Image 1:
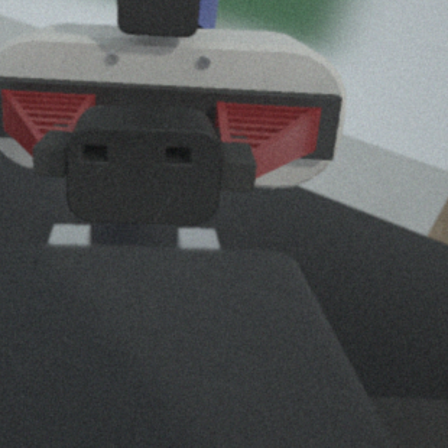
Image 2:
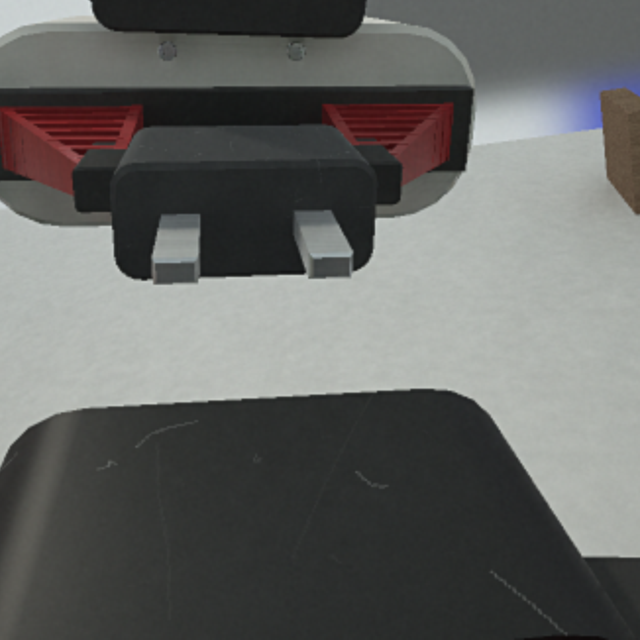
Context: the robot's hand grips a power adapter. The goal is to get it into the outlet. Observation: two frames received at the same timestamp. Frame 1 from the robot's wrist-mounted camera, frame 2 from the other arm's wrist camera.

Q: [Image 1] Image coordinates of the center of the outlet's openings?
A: (136, 155)
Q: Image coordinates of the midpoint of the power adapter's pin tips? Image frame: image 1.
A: (134, 235)
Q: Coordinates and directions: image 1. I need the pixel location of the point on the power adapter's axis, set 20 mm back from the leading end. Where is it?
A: (131, 318)
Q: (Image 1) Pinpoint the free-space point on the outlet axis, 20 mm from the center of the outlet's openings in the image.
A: (135, 191)
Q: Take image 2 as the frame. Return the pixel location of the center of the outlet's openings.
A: (284, 466)
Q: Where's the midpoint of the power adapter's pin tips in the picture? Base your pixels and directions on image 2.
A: (254, 269)
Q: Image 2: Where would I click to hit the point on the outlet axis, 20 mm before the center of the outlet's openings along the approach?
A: (264, 334)
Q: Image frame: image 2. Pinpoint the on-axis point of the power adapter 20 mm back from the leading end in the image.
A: (246, 218)
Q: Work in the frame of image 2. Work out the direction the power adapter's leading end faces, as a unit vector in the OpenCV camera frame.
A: [0.10, 0.28, -0.95]
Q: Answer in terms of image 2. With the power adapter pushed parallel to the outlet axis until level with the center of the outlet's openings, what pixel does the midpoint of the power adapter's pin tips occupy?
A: (284, 466)
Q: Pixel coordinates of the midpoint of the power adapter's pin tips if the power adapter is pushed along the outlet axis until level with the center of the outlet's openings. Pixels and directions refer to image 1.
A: (136, 155)
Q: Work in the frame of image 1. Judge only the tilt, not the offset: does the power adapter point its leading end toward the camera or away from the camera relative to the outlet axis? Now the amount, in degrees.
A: 0°
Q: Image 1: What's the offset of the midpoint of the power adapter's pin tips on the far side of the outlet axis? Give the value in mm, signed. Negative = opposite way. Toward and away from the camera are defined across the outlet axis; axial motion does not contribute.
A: 0.0
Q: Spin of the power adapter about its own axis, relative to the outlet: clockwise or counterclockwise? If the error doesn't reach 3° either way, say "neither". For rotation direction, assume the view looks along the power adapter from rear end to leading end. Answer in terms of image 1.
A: neither
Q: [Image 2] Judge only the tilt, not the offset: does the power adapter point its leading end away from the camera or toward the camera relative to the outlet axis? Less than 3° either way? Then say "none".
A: none
